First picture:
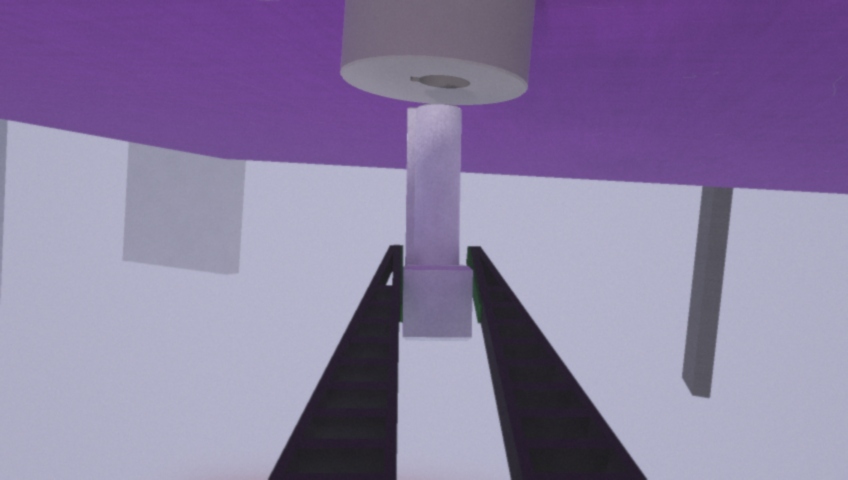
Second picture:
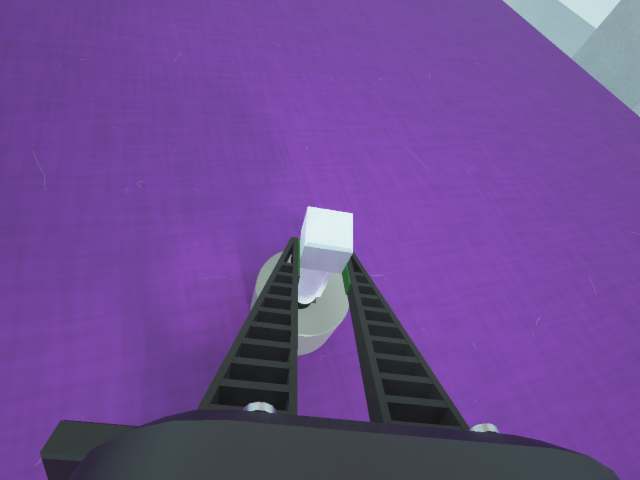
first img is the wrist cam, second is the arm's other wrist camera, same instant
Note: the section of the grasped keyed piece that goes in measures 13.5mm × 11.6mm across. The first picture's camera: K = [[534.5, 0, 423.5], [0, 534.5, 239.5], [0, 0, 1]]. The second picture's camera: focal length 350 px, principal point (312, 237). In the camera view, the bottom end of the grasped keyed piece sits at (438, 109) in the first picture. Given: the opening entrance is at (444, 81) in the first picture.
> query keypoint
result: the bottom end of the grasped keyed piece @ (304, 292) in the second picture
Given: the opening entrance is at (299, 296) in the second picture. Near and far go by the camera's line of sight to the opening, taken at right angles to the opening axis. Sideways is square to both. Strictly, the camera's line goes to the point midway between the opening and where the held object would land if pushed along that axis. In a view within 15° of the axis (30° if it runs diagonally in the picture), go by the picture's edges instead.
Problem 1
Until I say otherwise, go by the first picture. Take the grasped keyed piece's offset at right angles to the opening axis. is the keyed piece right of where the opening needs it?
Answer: no
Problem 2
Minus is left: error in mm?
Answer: -0.9 mm
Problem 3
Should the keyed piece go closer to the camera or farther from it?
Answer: Farther
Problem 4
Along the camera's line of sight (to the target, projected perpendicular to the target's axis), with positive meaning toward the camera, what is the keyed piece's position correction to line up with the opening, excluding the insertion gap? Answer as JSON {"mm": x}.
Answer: {"mm": -1.2}
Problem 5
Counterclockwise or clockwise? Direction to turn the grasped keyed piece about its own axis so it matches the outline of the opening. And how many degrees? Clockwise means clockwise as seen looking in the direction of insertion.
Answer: 0°
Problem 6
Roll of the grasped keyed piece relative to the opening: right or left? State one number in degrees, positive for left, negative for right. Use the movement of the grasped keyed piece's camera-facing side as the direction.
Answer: 0
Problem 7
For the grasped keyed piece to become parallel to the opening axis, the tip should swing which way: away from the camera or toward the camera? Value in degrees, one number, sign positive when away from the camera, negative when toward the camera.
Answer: -4
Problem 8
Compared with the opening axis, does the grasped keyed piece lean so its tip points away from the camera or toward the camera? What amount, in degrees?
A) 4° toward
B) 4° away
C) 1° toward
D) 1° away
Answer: B
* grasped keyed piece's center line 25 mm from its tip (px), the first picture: (436, 208)
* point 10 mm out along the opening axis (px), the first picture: (440, 121)
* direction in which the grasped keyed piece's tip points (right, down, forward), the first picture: [0.02, -1.00, 0.02]
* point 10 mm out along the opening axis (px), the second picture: (303, 287)
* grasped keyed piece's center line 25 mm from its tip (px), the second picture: (313, 269)
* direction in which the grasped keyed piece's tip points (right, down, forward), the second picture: [-0.17, 0.52, 0.84]
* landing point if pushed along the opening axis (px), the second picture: (301, 298)
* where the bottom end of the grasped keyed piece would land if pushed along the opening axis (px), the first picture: (440, 80)
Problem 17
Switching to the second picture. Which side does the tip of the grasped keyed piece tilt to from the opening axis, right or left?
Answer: right
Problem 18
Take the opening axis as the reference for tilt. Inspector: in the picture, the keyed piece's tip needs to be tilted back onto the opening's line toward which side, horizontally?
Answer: Left
